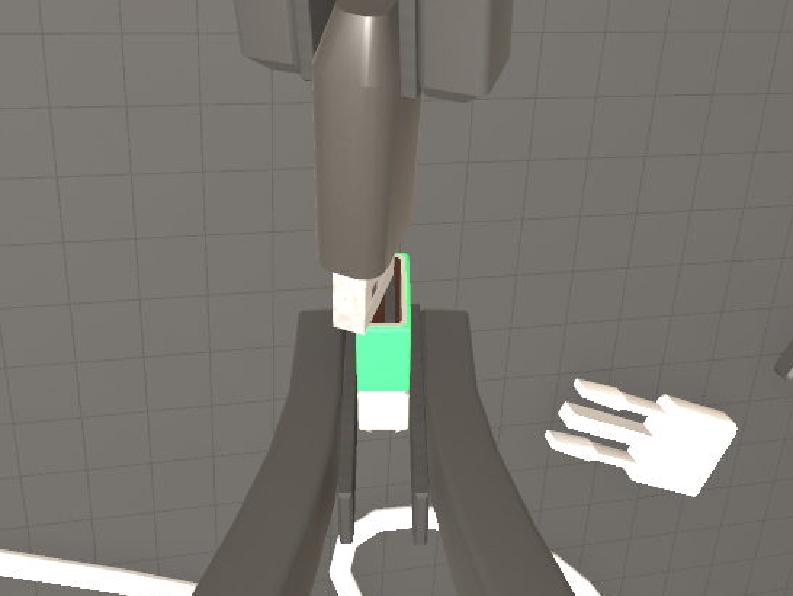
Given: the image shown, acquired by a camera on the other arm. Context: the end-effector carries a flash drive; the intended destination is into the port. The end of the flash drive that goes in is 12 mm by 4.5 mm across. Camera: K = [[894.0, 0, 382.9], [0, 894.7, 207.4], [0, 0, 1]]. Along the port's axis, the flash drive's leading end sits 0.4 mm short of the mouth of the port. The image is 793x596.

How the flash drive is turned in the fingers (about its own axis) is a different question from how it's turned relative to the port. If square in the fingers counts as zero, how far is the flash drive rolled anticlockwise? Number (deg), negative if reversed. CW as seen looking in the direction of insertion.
2

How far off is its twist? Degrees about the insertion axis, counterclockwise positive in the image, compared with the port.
-20

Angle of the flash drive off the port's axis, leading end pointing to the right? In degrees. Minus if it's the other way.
-2

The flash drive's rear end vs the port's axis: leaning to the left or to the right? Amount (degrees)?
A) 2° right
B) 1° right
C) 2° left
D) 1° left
A

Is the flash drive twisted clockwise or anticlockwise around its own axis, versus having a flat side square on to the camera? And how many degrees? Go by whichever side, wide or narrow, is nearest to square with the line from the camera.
Clockwise, 19°

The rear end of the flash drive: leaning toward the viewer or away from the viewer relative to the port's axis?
Toward

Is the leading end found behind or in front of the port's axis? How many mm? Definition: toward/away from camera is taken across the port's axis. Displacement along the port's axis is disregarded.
In front, 2.3 mm

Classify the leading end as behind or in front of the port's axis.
In front

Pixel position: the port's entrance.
[383, 289]

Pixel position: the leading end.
[364, 299]

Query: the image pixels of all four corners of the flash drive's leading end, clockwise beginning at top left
[364, 265], [394, 273], [364, 336], [332, 327]

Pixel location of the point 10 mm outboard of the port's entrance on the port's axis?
[383, 235]

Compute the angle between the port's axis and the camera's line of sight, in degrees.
44°

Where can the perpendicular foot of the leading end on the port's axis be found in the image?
[383, 287]

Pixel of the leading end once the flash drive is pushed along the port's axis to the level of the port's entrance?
[364, 301]

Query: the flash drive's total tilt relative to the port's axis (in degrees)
3°
